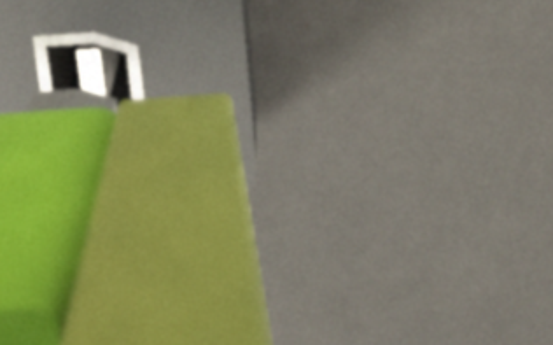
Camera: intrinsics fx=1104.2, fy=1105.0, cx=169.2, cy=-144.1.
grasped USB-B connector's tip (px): [79, 129]
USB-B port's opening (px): [90, 83]
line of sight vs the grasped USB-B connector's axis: 26°
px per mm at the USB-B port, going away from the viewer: 9.0
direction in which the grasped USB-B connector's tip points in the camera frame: [0.05, -0.18, 0.98]
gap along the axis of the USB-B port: 10.0 mm
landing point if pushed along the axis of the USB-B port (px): [94, 78]
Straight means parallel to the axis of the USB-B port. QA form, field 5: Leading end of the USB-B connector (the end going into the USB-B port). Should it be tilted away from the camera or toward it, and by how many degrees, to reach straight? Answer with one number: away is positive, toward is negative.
-5°
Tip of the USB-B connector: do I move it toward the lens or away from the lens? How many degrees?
Toward the lens, 5°
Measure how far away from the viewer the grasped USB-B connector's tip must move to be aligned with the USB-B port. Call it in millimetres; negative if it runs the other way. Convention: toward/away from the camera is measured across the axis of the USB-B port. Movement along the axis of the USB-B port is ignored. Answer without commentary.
0.6
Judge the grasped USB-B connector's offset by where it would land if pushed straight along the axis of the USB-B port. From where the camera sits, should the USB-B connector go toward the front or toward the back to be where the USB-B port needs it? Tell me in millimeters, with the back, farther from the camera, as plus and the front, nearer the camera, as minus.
+0.6 mm
